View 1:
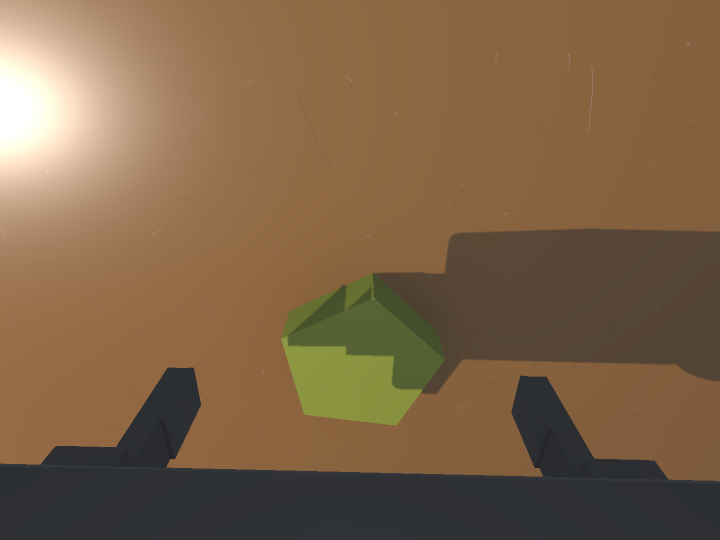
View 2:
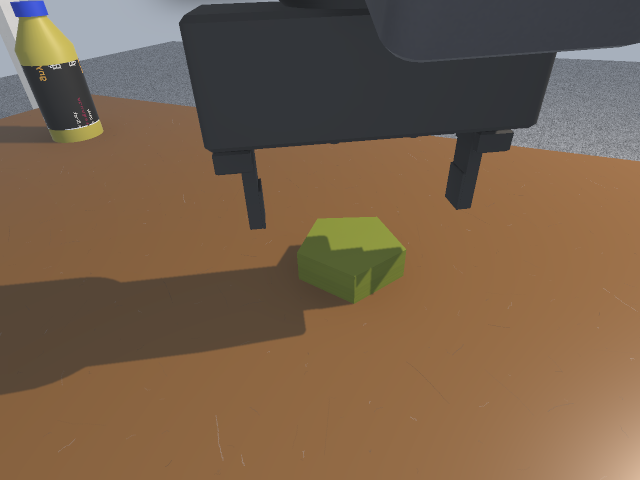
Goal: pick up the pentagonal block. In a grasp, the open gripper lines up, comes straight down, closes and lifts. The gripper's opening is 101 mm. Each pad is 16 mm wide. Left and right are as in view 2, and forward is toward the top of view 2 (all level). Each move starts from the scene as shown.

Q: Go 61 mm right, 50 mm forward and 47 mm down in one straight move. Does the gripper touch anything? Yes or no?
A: Yes

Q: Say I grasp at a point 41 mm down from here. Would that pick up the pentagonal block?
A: Yes.

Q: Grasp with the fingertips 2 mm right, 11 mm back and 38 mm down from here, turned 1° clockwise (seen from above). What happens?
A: It slips out as the fingers close.

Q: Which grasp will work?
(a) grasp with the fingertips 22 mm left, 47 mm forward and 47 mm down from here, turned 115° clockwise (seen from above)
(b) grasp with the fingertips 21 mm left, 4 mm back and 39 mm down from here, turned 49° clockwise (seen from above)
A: (b)

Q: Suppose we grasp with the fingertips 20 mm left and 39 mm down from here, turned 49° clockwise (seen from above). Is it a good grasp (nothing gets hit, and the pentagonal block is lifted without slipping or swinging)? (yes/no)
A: yes

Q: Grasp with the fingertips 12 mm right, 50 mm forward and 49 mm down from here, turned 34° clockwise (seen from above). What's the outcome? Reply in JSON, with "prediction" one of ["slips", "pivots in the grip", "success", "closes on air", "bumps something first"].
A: {"prediction": "slips"}
